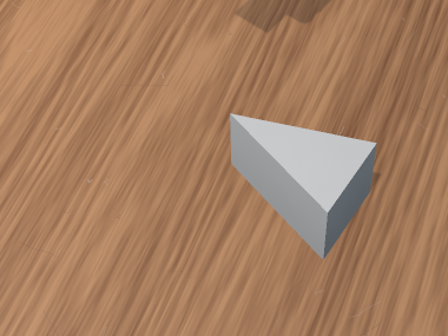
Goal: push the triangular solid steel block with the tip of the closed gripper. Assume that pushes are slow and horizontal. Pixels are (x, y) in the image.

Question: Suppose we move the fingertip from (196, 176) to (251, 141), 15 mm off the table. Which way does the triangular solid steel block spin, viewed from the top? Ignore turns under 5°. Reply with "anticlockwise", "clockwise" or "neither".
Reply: clockwise
